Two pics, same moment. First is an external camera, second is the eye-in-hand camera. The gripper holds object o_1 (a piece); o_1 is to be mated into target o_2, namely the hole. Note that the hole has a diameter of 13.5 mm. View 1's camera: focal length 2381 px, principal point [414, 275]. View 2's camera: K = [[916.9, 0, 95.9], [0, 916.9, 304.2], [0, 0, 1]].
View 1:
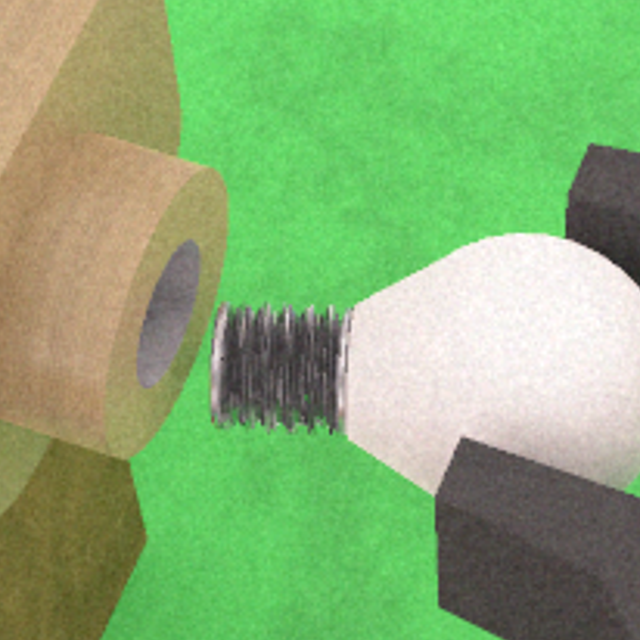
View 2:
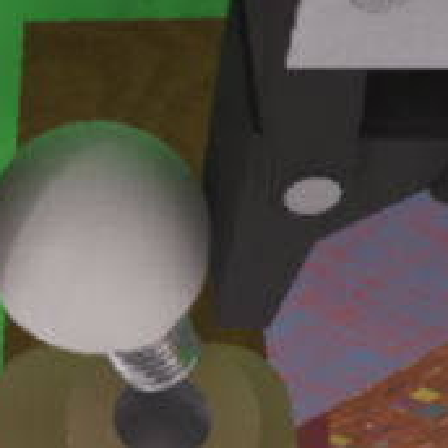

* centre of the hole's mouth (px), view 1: [169, 314]
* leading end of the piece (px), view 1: [218, 364]
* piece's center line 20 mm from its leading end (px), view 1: [442, 376]
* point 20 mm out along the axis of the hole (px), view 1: [385, 383]
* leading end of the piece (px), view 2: [157, 354]
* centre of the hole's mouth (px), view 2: [162, 416]
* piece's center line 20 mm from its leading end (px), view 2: [114, 273]
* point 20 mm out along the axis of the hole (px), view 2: [168, 338]
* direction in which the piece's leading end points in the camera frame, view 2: [0.31, 0.53, 0.79]
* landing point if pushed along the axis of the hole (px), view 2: [156, 367]
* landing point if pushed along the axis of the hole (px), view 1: [180, 352]
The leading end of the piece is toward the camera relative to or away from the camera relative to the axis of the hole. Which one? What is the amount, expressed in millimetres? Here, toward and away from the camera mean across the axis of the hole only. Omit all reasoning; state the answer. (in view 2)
7.5 mm away
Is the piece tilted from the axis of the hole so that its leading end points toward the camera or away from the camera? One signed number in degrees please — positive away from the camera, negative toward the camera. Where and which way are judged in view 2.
2.2
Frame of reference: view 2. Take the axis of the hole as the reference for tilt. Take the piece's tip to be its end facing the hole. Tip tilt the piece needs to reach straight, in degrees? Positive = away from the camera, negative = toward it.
-2.2°
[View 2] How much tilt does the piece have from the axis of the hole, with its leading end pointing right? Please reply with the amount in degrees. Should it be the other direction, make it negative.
16.2
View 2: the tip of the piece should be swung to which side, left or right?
left
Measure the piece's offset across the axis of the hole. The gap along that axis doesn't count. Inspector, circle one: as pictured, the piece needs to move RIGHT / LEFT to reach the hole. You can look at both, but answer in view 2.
Right
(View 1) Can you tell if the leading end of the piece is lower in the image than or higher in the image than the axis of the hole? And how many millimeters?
2.9 mm lower
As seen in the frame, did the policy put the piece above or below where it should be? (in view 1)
Below
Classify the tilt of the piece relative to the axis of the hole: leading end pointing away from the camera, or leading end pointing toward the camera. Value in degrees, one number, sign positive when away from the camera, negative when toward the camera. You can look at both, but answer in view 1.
-7.1
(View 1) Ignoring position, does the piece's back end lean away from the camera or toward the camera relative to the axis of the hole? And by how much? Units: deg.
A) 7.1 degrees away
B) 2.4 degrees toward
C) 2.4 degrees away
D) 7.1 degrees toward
A
